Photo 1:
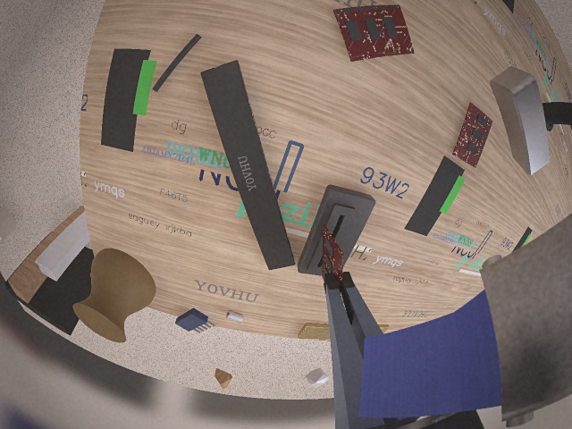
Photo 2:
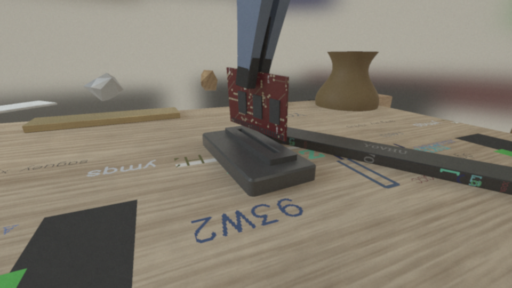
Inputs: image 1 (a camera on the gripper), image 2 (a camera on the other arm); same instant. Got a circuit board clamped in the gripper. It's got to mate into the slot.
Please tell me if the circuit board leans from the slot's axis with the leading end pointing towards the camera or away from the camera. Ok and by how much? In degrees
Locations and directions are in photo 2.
away, 7 degrees

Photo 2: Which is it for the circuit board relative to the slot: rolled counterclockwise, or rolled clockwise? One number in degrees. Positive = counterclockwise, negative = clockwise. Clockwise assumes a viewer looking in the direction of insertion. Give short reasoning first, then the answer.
Across its leading end, its midline runs from (231, 121) to (285, 141)
Matched to the slot, that would run from (240, 118) to (275, 144)
So it's rolled about 18° counterclockwise
Answer: 18

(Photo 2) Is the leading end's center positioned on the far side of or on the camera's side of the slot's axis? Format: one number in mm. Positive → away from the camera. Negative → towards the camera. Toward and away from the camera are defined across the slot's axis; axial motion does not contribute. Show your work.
Photo 2: leading end at (255, 130), slot at (255, 138)
Photo 1: leading end at (323, 252), slot at (330, 243)
Let g be the gap along the axis, d the offset away from photo 2's camera, and s the offset to the right in photo 2
s ≈ 0.1 mm
In photo 2 it looks 5.9 mm out along the axis: 0.95 g + 0.32 d = 5.9
In photo 1 it looks -7.5 mm across the axis (right is positive): -0.9 d - 0.44 s = -7.5
Solving: g = 3.4 mm, d = 8.3 mm
Answer: 8.3
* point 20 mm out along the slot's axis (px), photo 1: (336, 260)
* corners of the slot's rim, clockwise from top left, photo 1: (340, 215), (344, 216), (320, 267), (317, 266)
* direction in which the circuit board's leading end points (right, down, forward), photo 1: [-0.16, -0.43, 0.89]
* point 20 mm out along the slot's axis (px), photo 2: (255, 108)
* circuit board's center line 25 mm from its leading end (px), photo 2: (254, 93)
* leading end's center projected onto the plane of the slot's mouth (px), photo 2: (255, 135)
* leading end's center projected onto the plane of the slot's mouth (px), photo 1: (322, 249)

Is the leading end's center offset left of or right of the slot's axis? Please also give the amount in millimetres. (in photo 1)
left, 7.4 mm

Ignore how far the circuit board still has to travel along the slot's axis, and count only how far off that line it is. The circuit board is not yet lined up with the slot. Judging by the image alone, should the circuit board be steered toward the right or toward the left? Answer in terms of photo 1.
Toward the right
